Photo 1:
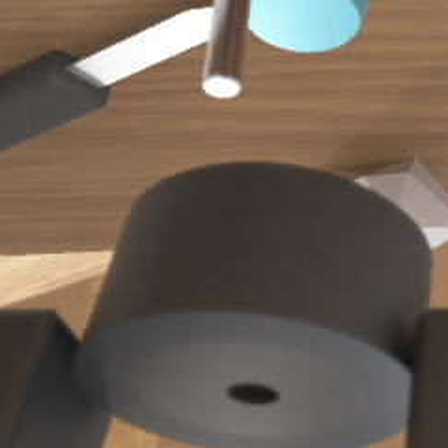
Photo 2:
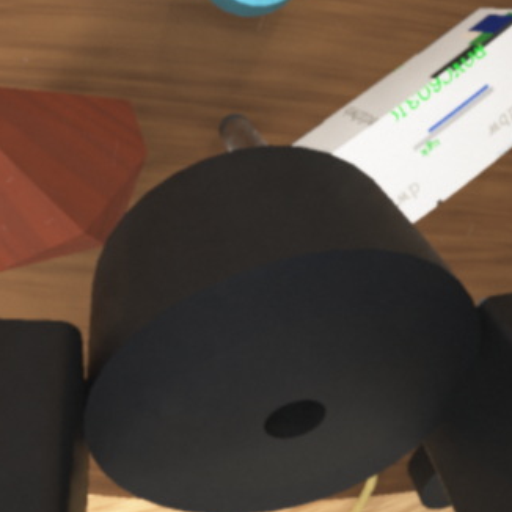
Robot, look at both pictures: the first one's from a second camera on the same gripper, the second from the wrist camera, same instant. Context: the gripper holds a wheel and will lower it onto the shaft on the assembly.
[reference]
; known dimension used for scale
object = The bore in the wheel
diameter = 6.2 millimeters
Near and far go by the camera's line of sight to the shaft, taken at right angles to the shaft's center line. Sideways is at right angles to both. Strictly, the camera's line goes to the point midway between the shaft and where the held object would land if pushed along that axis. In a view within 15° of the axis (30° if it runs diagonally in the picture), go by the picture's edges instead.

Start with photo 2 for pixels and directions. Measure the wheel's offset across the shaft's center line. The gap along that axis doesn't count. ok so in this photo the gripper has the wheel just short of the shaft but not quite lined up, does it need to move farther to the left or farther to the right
farther to the right
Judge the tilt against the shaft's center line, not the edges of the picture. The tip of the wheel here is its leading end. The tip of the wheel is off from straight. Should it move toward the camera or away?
away
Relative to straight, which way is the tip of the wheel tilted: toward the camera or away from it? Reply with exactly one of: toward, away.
toward
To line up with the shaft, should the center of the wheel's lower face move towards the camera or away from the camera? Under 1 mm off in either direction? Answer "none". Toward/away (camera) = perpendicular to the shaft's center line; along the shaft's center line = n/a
Away
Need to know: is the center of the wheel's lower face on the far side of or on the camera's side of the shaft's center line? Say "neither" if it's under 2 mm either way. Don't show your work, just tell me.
Camera's side
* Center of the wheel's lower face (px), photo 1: [284, 249]
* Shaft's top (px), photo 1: [221, 88]
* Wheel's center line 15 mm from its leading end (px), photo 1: [261, 354]
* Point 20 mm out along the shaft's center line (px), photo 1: [205, 208]
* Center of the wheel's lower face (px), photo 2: [254, 292]
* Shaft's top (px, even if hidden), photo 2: [292, 216]
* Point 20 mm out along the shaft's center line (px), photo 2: [324, 268]
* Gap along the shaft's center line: 26.9 mm
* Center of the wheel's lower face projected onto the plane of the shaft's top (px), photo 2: [228, 214]
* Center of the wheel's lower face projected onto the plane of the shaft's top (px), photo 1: [296, 84]
